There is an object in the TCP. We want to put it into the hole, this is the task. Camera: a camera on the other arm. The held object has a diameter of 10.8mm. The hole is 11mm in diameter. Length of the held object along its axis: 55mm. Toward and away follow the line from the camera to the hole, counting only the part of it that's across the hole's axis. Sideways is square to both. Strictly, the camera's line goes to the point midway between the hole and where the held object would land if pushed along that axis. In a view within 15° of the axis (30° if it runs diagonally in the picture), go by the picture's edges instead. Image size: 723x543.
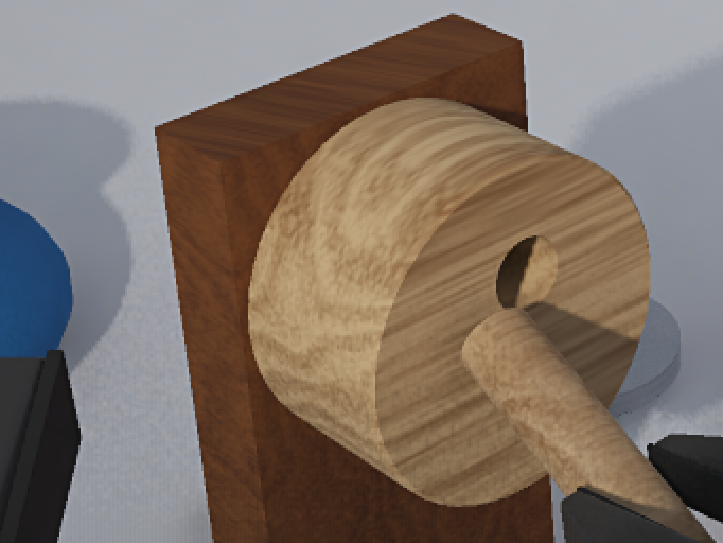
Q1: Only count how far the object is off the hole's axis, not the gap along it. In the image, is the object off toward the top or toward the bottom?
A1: Bottom

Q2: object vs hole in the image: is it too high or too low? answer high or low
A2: low

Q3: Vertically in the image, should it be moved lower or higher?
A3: Higher

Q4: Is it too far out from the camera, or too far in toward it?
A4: Too far in toward the camera, 3.0 mm.

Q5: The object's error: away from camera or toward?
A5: Toward the camera.

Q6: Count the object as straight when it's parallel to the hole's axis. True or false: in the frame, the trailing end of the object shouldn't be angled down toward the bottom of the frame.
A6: True

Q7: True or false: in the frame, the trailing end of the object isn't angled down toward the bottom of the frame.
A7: False

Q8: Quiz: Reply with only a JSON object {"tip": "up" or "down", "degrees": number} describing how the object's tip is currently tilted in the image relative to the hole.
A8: {"tip": "up", "degrees": 19}
